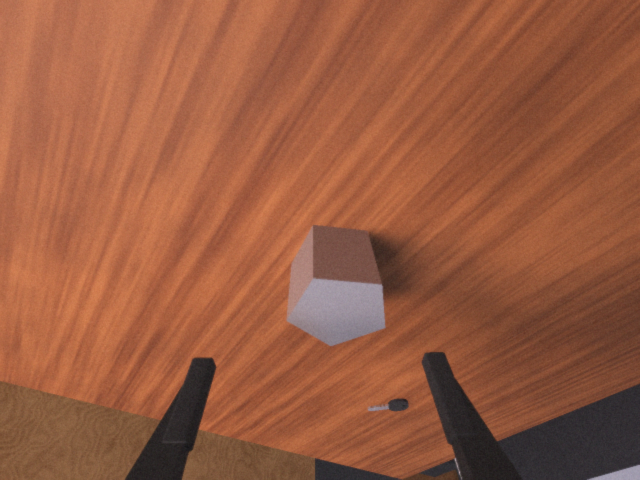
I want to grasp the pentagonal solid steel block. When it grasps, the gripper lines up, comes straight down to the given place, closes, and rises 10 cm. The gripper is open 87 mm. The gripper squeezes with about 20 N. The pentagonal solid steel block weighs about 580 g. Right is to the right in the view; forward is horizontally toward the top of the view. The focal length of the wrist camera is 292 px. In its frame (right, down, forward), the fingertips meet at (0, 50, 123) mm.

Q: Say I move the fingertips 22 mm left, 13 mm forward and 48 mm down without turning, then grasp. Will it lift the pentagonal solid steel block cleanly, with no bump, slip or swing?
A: No

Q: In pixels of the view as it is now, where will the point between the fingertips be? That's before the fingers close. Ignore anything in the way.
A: (275, 262)

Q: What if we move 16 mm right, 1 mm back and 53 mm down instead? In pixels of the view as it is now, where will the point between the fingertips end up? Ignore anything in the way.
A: (346, 274)

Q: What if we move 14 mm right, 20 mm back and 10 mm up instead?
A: (352, 407)

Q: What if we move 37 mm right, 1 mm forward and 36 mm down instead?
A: (389, 293)

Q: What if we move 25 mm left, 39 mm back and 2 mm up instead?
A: (268, 409)

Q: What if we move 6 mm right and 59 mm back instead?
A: (329, 422)

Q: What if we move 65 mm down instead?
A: (317, 261)

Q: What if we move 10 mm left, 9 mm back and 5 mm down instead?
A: (297, 361)

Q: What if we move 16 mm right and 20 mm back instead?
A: (354, 383)
